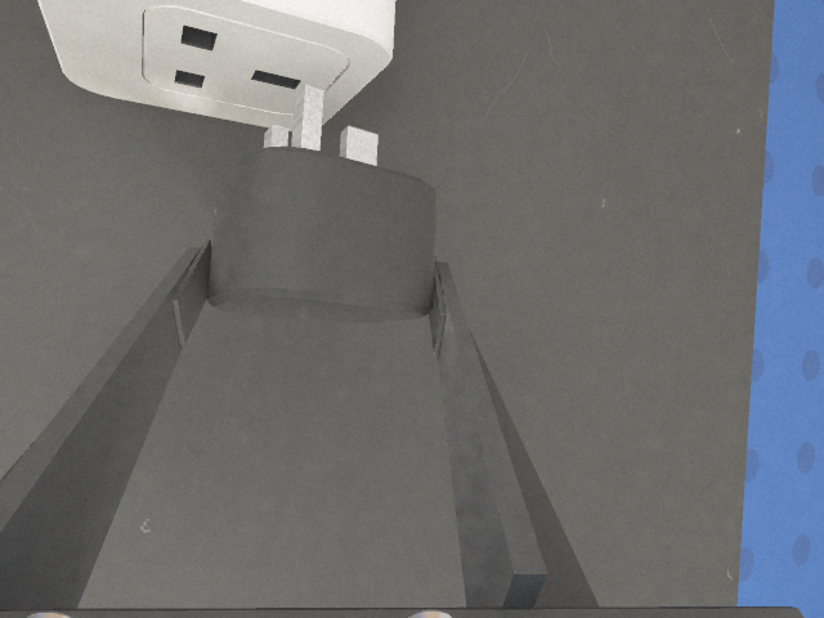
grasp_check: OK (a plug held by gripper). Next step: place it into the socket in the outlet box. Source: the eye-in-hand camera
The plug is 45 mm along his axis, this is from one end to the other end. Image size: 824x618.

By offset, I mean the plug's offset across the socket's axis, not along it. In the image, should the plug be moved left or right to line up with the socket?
Left
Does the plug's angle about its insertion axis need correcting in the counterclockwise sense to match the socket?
Yes.
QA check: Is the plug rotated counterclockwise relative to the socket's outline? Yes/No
No
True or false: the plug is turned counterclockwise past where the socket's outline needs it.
False
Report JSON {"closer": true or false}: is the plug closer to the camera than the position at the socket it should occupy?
{"closer": false}
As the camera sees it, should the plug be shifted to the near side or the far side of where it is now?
the near side
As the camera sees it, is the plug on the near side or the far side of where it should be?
the far side
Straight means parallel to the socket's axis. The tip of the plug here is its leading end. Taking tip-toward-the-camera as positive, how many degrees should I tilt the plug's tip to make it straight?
7 degrees
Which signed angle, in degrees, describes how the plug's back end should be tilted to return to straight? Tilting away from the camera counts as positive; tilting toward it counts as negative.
+7°
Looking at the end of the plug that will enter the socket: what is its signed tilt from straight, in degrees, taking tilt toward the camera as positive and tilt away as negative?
-7°
